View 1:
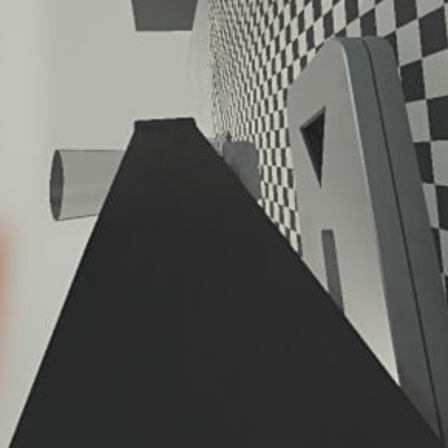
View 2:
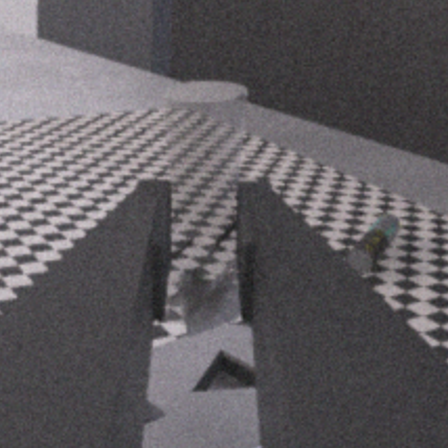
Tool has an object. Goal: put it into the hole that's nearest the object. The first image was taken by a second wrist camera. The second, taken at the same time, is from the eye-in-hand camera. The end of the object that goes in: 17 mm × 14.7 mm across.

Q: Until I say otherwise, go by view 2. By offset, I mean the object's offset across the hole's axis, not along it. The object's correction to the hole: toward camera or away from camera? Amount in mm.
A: Away from camera, 3.8 mm.

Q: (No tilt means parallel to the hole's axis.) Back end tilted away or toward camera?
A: toward

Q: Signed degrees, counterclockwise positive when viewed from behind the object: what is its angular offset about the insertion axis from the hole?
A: +26

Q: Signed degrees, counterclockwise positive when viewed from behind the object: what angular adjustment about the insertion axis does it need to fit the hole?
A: -26

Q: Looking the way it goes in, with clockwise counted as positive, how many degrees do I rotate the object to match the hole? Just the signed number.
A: +26

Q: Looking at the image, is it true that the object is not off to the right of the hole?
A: Yes

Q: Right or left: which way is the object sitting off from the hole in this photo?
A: left

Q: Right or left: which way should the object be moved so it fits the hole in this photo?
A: right

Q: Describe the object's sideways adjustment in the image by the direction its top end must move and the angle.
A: Right, 2°

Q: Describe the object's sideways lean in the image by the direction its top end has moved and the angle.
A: Left, 2°
